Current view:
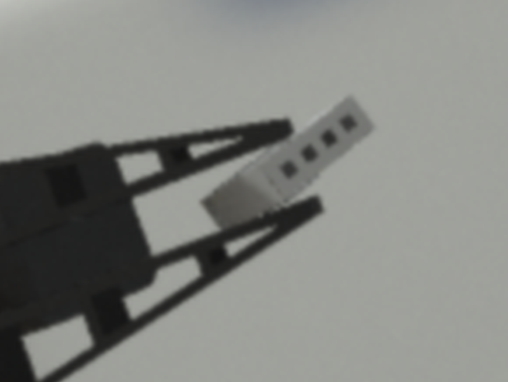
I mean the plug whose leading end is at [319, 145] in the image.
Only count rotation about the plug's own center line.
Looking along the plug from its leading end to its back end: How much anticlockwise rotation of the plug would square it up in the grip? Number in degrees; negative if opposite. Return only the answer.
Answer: -16
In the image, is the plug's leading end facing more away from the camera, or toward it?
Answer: Toward
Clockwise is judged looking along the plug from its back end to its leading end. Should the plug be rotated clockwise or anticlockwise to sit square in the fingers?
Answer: Anticlockwise
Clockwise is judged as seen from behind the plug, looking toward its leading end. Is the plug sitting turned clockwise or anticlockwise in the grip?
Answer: Clockwise
